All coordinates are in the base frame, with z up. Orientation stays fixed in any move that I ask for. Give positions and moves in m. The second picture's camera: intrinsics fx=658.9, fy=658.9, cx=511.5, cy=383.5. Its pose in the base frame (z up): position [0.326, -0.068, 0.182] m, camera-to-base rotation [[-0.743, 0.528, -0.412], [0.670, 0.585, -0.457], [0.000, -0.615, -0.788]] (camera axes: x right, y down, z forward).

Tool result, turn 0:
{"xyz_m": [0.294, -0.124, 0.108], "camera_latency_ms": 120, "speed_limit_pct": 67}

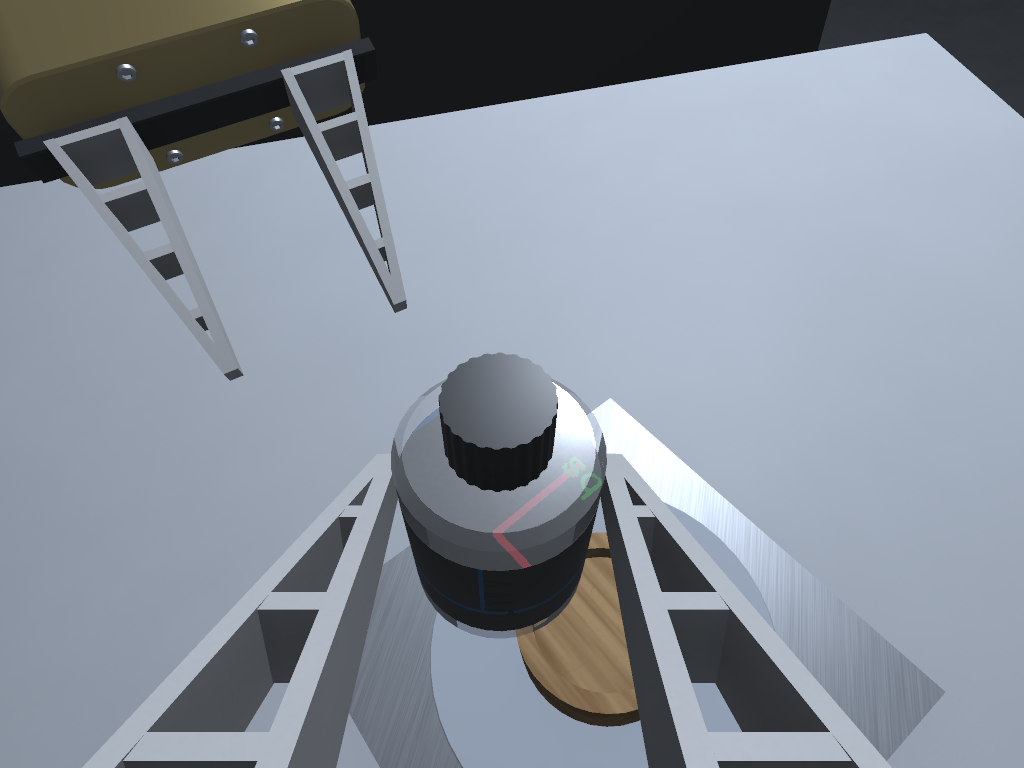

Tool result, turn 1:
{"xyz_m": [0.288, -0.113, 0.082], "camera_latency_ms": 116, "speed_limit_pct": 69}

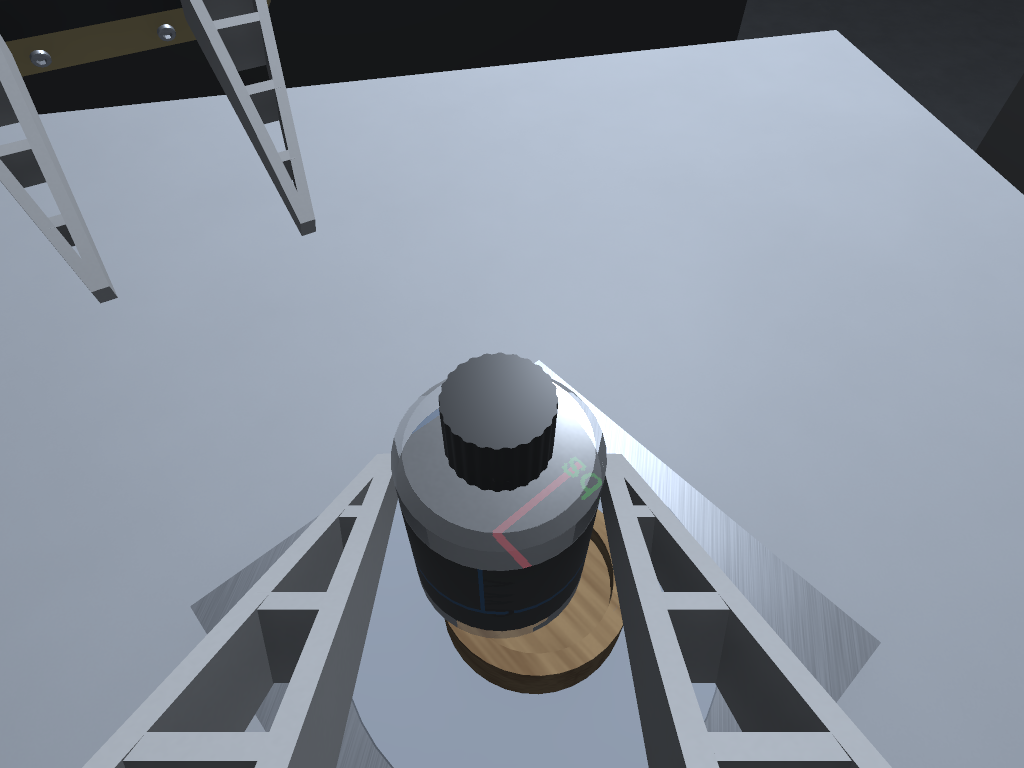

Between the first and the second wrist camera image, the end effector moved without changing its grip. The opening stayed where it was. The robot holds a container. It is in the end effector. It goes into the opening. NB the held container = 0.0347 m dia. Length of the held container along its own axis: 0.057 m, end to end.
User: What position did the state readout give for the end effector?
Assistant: [0.288, -0.113, 0.082]
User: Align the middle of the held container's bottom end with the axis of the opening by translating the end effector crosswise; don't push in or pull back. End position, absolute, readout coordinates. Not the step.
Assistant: [0.274, -0.115, 0.082]
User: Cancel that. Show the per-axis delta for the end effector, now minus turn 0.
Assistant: [-0.006, 0.011, -0.026]
